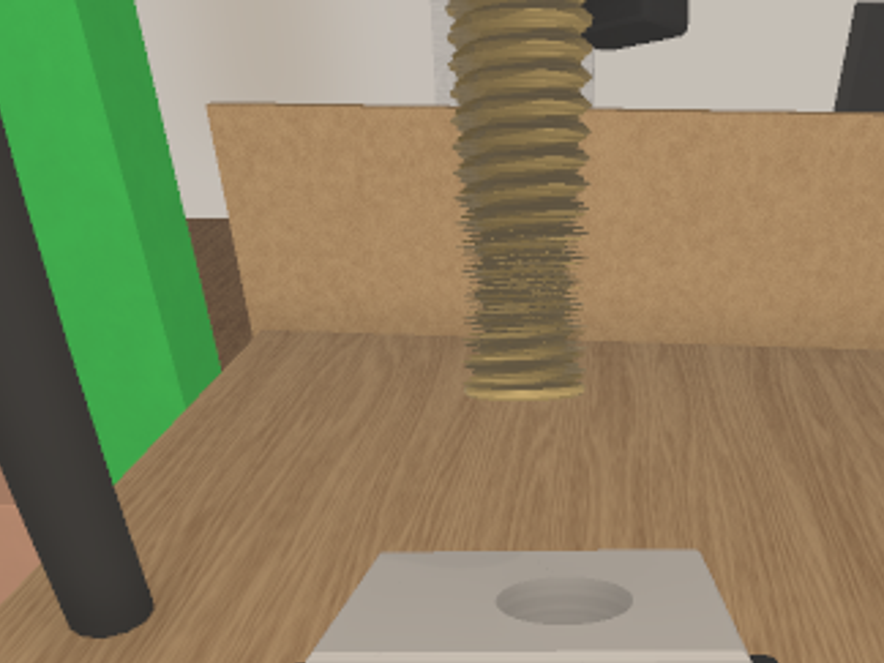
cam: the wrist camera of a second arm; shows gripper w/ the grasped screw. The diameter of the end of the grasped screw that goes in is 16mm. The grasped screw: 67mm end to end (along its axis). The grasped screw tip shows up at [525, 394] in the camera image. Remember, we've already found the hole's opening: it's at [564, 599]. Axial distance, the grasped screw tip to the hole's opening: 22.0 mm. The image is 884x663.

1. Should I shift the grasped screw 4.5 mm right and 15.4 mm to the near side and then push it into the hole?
Yes. It's already straight, so go ahead.
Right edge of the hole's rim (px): [633, 598]
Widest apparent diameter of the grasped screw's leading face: 114 px
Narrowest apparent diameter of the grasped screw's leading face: 13 px
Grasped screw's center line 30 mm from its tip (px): [520, 114]
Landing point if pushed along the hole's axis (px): [528, 560]
